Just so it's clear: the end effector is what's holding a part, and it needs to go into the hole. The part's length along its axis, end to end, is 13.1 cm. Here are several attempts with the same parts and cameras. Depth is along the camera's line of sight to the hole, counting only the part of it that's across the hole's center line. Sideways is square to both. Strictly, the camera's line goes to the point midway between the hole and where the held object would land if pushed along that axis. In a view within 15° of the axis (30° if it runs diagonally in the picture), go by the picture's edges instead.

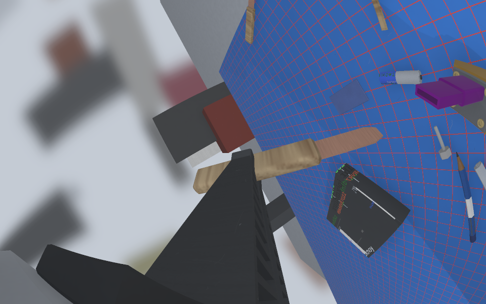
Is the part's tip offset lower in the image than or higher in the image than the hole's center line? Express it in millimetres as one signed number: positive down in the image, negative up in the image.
14

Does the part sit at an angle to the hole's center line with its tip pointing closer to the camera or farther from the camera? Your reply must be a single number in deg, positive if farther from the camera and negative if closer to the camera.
-2

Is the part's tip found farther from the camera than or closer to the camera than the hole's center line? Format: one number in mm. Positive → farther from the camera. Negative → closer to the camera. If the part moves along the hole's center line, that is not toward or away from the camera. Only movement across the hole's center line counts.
27

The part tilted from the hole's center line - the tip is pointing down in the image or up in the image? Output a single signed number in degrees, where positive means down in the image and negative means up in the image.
-2
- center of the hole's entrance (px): (426, 96)

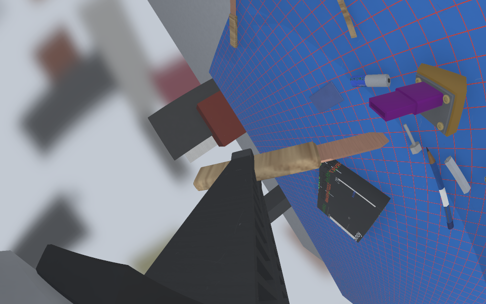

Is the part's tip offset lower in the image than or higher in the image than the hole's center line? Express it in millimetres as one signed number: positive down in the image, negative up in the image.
19

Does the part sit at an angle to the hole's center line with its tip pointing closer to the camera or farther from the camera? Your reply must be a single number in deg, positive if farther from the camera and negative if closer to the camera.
-7

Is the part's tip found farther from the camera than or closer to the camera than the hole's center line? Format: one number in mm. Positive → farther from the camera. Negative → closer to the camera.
-11

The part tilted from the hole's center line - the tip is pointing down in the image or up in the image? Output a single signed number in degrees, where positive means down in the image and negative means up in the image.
3
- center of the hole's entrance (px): (377, 109)

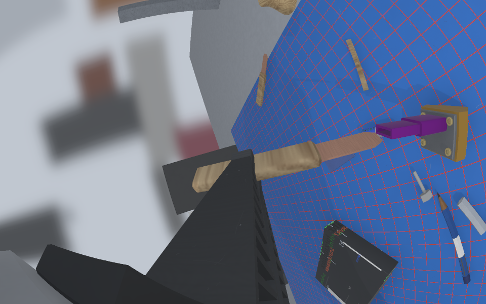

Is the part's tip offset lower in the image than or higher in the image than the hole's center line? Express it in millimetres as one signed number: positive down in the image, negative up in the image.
3

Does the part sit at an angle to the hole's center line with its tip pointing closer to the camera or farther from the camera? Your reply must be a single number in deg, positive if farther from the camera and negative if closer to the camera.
-2

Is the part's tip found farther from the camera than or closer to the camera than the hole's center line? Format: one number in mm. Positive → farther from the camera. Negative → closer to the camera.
-5

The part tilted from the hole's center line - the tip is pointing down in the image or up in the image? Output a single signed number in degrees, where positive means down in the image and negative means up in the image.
-4
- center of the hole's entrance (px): (383, 131)

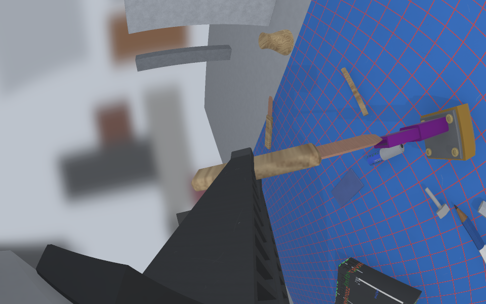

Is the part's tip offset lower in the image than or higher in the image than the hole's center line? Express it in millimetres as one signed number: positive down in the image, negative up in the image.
-4

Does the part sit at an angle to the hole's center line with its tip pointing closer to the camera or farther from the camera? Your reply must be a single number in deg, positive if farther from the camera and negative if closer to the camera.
0

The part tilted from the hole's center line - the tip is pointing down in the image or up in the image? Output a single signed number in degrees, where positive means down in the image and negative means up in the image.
0
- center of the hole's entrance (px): (380, 142)

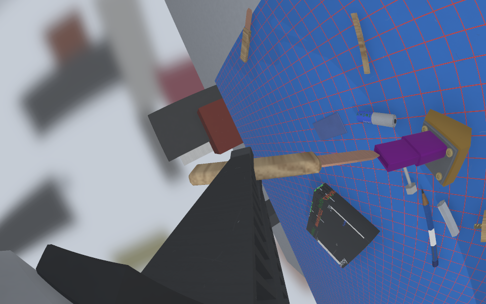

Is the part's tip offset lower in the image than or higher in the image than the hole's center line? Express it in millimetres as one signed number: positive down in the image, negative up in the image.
-4

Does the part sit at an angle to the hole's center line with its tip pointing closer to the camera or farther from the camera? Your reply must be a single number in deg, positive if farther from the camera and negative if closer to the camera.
3

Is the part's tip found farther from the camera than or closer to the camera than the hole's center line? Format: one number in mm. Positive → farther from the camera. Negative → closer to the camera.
4

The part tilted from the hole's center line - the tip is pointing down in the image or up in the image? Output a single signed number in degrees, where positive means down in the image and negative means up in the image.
3
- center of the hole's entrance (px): (381, 158)

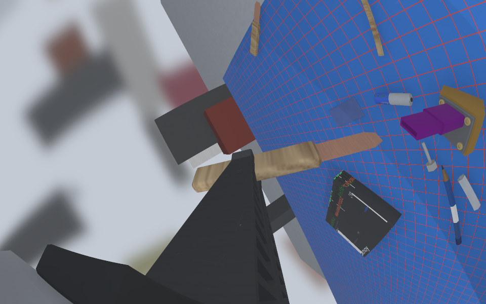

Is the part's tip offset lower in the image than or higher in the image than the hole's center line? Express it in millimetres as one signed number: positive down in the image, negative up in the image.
0

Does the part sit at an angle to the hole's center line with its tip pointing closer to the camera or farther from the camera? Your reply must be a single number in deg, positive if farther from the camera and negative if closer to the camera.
0

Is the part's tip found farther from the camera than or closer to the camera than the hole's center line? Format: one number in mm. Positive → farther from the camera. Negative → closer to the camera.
0

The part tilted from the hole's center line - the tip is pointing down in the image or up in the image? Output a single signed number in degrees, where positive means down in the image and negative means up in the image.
0
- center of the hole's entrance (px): (409, 128)

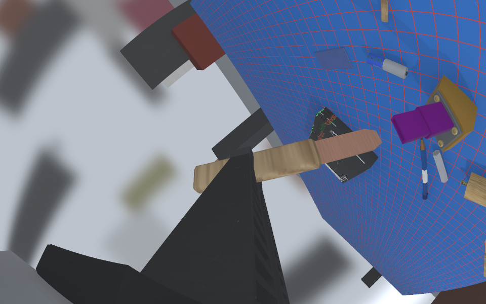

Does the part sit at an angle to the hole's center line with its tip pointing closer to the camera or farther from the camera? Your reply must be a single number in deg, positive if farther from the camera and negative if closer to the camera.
0

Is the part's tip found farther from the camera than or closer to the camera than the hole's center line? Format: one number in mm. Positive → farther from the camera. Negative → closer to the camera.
-10

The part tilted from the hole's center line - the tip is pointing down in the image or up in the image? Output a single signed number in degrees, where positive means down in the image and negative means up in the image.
0
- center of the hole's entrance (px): (398, 129)

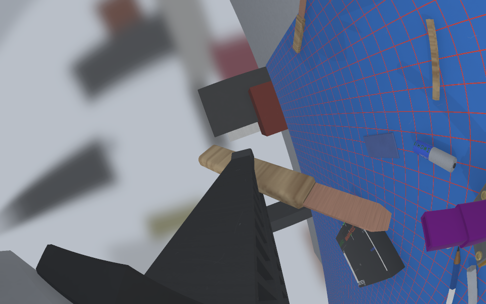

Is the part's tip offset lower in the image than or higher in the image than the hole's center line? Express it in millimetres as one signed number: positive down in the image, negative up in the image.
-7

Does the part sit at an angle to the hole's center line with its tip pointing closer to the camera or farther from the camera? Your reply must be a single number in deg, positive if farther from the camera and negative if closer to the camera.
-8

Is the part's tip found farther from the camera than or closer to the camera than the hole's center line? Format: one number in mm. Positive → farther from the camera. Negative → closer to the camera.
-11

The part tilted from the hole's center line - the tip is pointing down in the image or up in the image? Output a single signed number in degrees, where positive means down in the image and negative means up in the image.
19
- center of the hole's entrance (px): (426, 231)
